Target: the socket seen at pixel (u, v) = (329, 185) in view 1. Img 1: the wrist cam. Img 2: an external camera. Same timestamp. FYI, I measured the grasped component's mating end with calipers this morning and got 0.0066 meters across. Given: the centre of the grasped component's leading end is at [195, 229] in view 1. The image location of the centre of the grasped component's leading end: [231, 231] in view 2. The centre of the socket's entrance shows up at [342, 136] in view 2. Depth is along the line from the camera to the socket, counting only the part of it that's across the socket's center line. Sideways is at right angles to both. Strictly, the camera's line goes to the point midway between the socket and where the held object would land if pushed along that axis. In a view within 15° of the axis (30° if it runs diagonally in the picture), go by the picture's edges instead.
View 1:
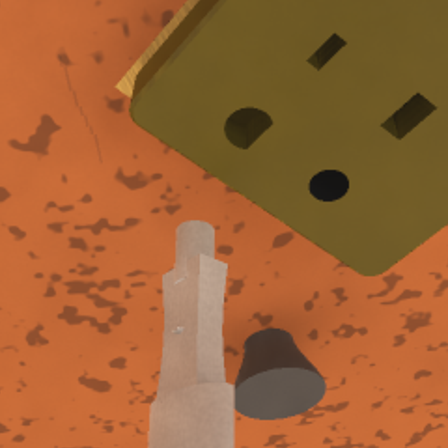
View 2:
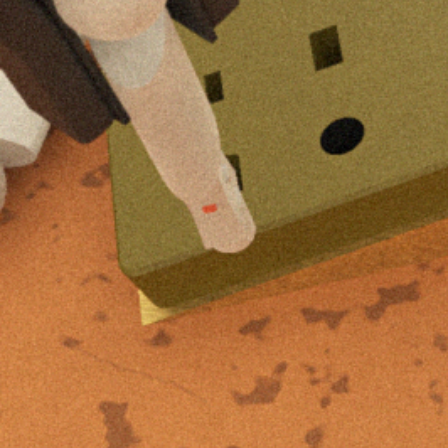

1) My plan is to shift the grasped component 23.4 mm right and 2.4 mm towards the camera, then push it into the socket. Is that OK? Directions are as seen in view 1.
Not yet. Tilt the grasped component's rear end 20 degrees towards the camera, pivoting on its leading end. Then make that move, and push it straight in.
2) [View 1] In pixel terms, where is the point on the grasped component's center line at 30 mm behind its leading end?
[190, 397]
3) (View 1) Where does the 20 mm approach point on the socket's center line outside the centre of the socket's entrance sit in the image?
[339, 262]
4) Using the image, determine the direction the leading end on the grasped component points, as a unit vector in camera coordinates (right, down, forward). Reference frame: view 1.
[0.03, -0.86, 0.51]
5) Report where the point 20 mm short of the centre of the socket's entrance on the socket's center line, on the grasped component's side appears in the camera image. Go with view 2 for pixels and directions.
[284, 51]
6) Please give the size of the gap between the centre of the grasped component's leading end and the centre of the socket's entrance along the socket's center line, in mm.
8.1 mm
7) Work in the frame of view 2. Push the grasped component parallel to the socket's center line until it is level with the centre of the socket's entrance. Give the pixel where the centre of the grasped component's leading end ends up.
[257, 262]
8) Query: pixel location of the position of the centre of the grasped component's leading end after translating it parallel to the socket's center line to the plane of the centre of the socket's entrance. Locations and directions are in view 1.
[197, 200]
